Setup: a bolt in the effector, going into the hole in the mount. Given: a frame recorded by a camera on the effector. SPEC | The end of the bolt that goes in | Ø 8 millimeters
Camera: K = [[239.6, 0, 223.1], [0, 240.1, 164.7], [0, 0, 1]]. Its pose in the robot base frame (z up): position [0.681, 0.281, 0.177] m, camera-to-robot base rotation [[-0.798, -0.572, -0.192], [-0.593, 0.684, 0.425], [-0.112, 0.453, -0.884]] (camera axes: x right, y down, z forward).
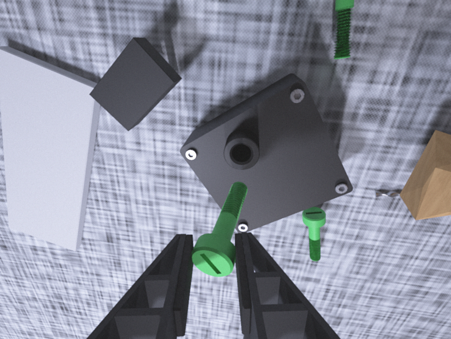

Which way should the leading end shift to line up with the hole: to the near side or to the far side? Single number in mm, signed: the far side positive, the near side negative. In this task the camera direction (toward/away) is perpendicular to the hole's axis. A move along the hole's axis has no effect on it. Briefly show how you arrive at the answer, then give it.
Leading end at [239, 187], hole at [241, 154]
Gap along the axis ≈ 7.0 mm
Pushed straight in, it lands at [240, 180]
Its miss has a component of 26.1 px to the far side
Scale that way ≈ 1.82 px/mm
Offset = 26.1 / 1.82 = 14.3 mm
Answer: -14.3
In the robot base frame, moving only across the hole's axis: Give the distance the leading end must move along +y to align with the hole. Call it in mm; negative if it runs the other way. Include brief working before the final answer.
Move right ≈ -0.8 mm, along [-0.84, -0.55, 0.00]
Move to the far side ≈ -14.4 mm, along [-0.55, 0.84, 0.00]
y: -0.8 × -0.55 + -14.4 × 0.84 = -11.7 mm
Answer: -11.7
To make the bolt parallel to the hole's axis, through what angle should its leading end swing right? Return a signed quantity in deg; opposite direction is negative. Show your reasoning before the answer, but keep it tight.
Leading end at [239, 187]
30 mm back along its center line: [221, 236]
If it were straight, that would be at [235, 232]
The difference has a component of 13.8 px left
At about 2.7 px/mm, that's 13.8 / 2.7 = 5.1 mm
Its back end leans asin(5.1 / 30) = 10° that way, so its leading end points right
Answer: -10
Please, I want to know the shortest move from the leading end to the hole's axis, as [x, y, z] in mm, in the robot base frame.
[8.6, -11.5, 0.0]
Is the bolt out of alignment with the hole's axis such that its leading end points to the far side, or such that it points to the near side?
Near side
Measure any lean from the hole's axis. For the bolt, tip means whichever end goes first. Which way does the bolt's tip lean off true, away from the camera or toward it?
Toward
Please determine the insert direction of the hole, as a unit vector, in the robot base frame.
[0.00, 0.00, -1.00]
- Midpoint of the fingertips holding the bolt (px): [214, 244]
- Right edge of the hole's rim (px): [251, 155]
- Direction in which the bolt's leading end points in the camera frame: [0.28, -0.53, 0.80]
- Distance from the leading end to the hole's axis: 14.4 mm
